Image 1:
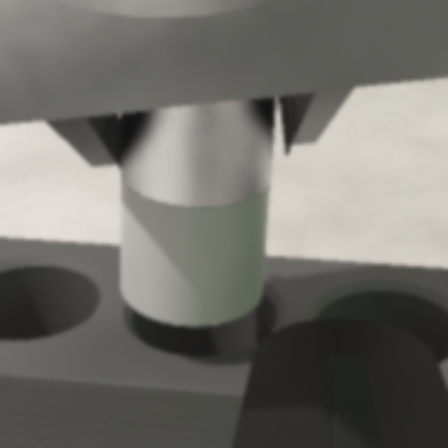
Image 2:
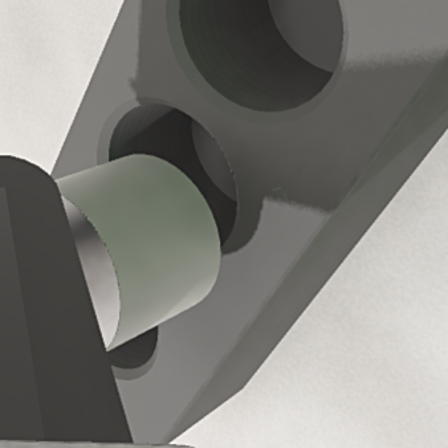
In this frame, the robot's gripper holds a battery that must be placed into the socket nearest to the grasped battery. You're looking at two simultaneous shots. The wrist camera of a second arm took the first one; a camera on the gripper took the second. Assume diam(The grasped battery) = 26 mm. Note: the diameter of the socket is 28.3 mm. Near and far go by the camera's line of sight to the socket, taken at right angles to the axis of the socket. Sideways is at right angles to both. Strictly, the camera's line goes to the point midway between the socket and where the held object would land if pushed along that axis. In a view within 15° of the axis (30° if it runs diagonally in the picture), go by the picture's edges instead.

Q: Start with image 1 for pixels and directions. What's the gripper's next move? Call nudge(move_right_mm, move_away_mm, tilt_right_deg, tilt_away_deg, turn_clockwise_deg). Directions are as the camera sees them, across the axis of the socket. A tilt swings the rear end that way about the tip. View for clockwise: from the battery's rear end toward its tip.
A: nudge(2.1, 6.5, -4, 0, 0)
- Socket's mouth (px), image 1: (204, 309)
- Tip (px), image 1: (192, 288)
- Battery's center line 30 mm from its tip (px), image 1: (197, 137)
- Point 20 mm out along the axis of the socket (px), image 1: (200, 218)
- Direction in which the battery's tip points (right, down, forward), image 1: [-0.08, 0.83, 0.55]
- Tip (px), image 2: (154, 230)
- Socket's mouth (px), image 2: (162, 183)
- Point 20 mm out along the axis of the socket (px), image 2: (82, 220)
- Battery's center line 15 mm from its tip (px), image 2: (92, 257)
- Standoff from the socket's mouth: 9.1 mm
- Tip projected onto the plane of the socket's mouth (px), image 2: (189, 213)
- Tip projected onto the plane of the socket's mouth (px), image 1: (194, 328)
